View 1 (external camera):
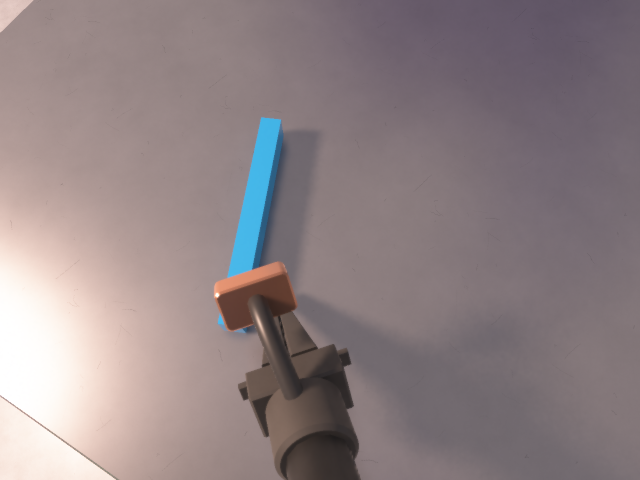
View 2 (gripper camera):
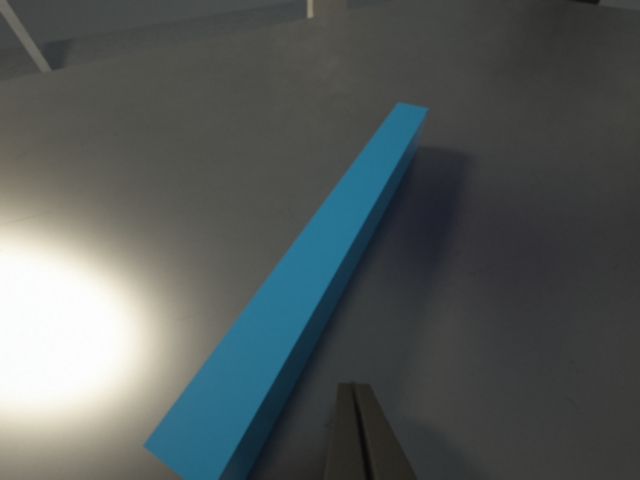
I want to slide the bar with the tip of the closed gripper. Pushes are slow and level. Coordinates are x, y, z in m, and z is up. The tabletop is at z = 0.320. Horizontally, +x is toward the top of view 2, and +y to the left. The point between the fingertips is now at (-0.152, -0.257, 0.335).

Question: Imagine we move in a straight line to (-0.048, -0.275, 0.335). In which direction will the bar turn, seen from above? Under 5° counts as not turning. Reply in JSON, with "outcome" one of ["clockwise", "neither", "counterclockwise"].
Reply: {"outcome": "neither"}
